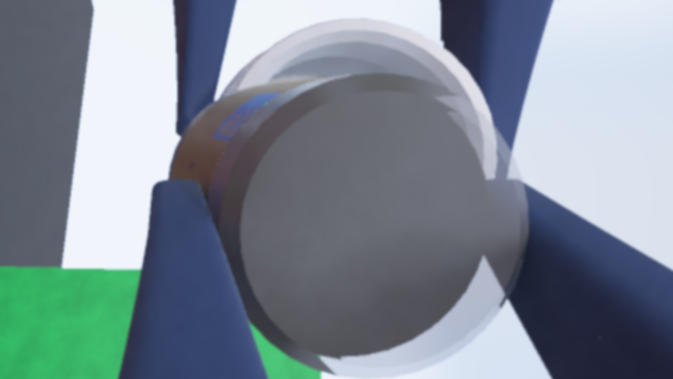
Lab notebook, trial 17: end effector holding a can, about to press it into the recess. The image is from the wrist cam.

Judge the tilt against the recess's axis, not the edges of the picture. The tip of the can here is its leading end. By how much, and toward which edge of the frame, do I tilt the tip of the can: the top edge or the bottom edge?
9° toward the bottom edge
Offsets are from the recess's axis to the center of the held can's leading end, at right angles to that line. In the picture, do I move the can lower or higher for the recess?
Move it higher in the picture.
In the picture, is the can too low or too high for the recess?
It's too low in the picture.
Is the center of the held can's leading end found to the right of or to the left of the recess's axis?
Left
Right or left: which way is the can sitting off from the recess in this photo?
left
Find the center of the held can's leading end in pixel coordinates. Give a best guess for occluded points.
(265, 185)
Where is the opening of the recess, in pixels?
(357, 150)
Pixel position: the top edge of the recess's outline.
(354, 39)
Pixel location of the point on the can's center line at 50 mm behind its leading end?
(371, 227)
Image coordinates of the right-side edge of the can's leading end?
(354, 184)
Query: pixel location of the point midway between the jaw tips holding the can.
(332, 198)
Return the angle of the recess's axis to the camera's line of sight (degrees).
17 degrees
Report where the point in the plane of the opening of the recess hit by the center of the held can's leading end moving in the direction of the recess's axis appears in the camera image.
(254, 189)
